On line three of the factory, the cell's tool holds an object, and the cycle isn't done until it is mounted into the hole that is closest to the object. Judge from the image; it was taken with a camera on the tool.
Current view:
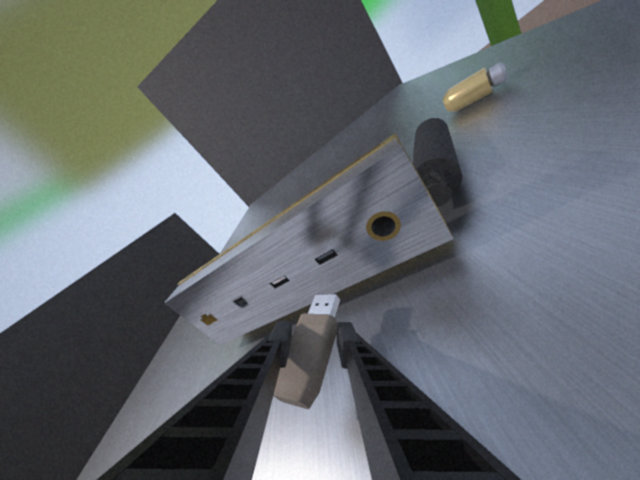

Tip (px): (327, 297)
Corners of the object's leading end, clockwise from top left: (315, 294), (336, 294), (340, 299), (319, 300)
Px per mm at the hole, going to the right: 1.9
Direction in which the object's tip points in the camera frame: [0.32, -0.68, 0.66]
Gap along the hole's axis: 19.4 mm
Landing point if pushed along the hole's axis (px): (330, 271)
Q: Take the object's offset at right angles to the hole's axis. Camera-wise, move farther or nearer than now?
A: Nearer
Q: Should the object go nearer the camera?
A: Yes
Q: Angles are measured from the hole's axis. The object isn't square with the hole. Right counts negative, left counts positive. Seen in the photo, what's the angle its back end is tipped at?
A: 11°
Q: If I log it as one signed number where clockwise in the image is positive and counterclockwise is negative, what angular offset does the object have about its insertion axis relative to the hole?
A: 11°
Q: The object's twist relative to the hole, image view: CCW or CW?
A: CW
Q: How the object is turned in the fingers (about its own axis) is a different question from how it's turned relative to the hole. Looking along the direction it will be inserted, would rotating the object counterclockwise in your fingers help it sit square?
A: No
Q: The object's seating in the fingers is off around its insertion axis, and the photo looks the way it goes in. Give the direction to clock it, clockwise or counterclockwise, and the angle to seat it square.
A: clockwise, 30°
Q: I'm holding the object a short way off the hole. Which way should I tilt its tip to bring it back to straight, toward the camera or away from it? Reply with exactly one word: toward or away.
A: away
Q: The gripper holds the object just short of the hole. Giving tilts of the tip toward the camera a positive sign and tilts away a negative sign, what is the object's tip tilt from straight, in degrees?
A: +13°
